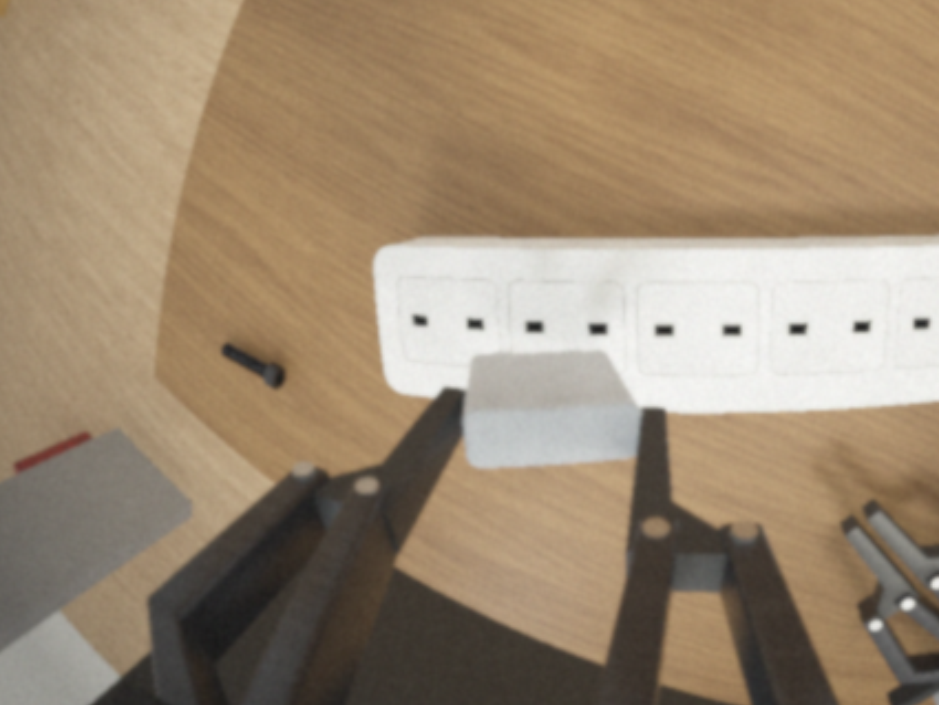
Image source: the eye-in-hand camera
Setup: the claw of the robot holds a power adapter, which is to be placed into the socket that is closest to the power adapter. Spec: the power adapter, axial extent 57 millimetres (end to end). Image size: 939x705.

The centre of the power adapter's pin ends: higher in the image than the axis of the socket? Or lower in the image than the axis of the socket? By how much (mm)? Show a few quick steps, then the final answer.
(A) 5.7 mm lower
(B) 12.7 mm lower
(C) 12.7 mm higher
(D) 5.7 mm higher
Tip at (536, 355), socket at (566, 328)
Gap along the axis ≈ 13.0 mm
Pushed straight in, it lands at (547, 343)
Its miss has a component of 16.3 px down in the image
Scale that way ≈ 2.85 px/mm
Offset = 16.3 / 2.85 = 5.7 mm
Answer: A
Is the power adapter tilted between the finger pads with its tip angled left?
yes
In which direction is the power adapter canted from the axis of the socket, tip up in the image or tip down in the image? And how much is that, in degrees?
up, 1 degree
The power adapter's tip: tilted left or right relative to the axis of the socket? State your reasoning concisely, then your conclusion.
Tip at (536, 355)
50 mm back along its center line: (551, 424)
If it were straight, that would be at (479, 419)
The difference has a component of 68.5 px right
At about 4.03 px/mm, that's 68.5 / 4.03 = 17.0 mm
Its back end leans asin(17.0 / 50) = 20° that way, so its tip points left
Answer: left
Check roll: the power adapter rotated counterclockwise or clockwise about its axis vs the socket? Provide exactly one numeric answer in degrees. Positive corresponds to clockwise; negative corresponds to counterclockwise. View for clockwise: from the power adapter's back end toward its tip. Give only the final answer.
2
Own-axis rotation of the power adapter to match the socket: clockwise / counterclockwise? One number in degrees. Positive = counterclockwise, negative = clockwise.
2
